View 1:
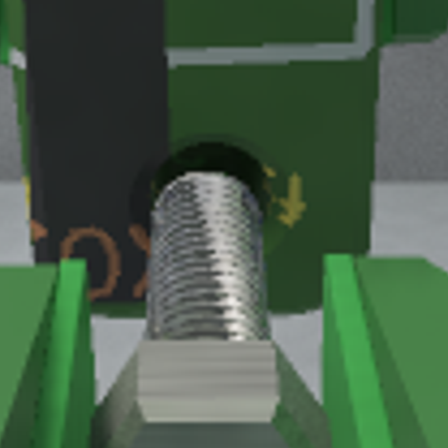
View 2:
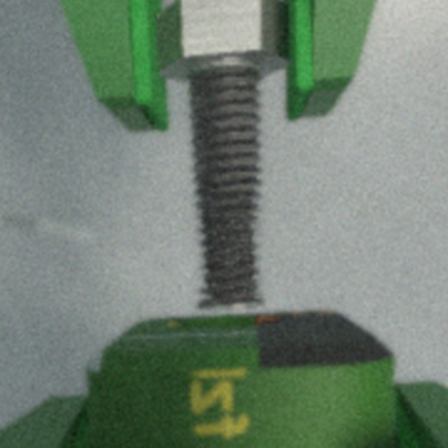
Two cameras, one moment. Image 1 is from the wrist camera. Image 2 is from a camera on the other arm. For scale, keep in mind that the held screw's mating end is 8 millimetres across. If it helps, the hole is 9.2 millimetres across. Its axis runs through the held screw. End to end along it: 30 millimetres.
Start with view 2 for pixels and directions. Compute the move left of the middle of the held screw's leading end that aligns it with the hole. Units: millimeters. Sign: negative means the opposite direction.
0
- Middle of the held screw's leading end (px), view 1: (205, 215)
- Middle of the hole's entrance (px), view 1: (210, 206)
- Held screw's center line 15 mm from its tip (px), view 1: (207, 333)
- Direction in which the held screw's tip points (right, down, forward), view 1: [0.09, -0.51, 0.86]
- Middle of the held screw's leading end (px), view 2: (230, 307)
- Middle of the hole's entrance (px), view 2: (227, 321)
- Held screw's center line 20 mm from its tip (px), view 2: (225, 114)
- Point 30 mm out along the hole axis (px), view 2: (217, 26)
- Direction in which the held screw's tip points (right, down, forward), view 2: [0.05, 0.98, 0.19]
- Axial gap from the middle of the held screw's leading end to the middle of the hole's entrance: 2 mm
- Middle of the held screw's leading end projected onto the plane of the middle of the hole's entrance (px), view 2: (231, 321)
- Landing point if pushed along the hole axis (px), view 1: (205, 205)
